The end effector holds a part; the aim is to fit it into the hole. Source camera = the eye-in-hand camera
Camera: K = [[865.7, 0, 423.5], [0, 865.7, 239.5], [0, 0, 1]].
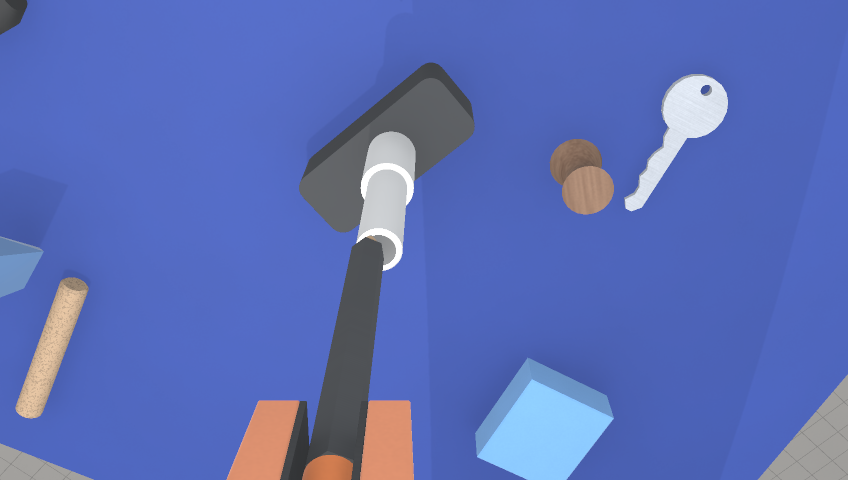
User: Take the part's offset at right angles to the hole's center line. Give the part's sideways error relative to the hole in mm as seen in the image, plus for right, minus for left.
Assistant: -2.6 mm
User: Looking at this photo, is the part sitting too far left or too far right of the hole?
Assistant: It's sitting too far left.
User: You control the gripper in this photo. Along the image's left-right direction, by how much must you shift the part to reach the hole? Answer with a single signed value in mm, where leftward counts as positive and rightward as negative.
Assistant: -2.6 mm
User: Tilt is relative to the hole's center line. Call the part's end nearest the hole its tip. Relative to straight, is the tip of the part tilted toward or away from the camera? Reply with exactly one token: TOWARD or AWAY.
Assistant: AWAY
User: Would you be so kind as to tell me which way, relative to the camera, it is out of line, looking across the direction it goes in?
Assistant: Toward the camera
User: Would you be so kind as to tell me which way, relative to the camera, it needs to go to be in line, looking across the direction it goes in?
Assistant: Away from the camera
